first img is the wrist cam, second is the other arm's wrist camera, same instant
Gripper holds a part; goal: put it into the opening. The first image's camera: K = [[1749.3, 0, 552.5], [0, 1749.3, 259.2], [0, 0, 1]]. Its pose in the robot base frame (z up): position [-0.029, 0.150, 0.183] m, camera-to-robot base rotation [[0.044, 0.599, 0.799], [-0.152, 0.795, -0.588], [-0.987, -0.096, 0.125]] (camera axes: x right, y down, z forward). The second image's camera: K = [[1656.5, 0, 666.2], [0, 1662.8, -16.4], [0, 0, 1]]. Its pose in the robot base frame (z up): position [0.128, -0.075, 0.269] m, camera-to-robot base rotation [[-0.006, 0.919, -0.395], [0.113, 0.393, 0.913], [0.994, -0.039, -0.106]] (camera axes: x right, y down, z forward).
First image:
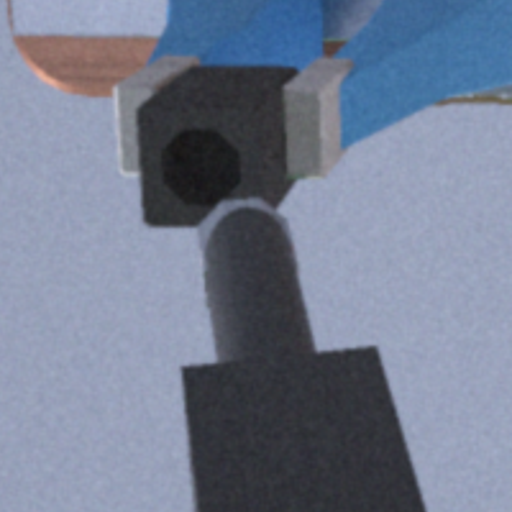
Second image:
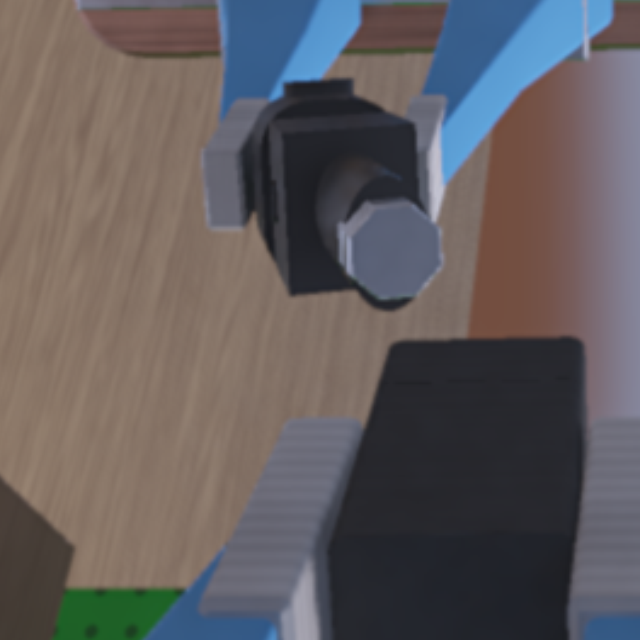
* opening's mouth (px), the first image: (201, 167)
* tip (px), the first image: (242, 237)
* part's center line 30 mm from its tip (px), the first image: (281, 430)
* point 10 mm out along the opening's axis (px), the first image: (179, 190)
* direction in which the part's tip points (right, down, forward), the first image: [-0.24, -0.49, 0.83]
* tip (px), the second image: (396, 252)
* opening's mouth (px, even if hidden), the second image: (490, 425)
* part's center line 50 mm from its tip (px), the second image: (336, 191)
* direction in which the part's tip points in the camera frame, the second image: [0.29, -0.02, -0.96]
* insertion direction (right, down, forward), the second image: [0.03, 0.24, -0.97]
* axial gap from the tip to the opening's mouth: 29 mm
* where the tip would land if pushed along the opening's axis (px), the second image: (340, 420)
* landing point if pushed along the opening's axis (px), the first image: (297, 162)

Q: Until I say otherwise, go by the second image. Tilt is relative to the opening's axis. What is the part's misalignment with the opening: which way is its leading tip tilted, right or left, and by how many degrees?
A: Right, 11 degrees

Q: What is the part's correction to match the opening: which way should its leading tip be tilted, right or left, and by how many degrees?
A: Left, 11 degrees

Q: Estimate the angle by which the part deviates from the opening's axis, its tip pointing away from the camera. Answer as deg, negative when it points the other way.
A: -18

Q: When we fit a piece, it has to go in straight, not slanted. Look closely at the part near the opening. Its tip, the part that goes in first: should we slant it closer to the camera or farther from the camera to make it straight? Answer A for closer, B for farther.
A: B

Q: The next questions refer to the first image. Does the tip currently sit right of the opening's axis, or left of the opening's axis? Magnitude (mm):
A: right, 10 mm

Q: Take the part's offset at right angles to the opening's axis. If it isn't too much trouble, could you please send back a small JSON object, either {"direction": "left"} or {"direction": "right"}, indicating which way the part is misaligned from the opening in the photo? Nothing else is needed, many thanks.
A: {"direction": "right"}
